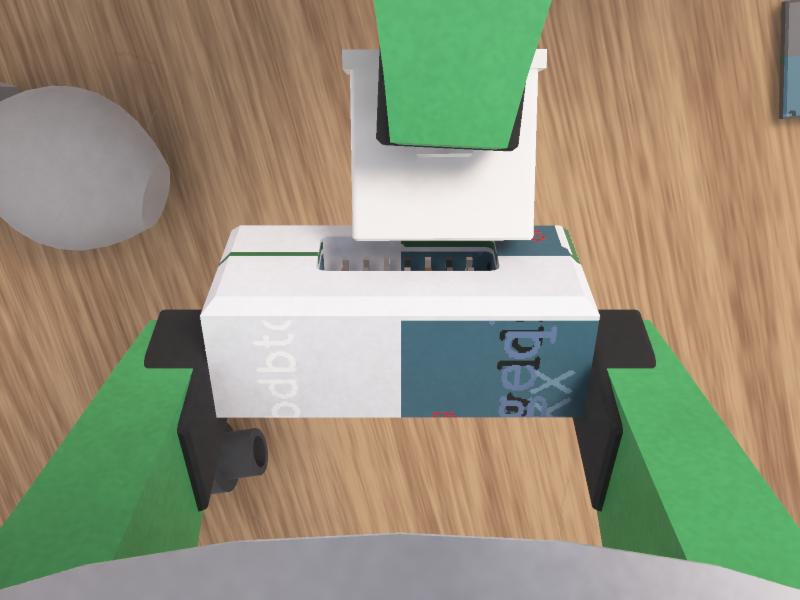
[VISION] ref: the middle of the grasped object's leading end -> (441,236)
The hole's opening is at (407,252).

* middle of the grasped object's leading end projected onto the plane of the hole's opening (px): (441,253)
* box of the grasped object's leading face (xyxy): [352, 232, 534, 241]
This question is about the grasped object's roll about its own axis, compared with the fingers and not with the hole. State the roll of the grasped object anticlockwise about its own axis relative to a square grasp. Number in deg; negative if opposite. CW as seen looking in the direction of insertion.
0
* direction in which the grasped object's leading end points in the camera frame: [0.00, 0.98, 0.20]
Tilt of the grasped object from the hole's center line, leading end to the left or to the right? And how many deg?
right, 1 degree
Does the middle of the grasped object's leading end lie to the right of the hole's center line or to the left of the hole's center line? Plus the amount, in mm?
right, 4.0 mm
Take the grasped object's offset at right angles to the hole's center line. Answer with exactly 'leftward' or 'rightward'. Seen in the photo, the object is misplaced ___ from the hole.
rightward
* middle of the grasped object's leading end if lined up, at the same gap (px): (407,236)
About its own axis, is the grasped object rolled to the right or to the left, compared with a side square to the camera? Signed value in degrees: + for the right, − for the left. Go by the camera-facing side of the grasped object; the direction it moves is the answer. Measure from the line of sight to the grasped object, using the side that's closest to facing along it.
3
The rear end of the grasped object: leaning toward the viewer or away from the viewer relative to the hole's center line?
away
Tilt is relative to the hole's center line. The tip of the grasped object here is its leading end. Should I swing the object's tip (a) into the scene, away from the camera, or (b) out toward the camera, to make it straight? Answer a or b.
a
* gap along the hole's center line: 2.2 mm
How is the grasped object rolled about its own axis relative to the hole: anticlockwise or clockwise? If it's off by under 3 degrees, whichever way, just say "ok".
ok
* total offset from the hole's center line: 4.0 mm
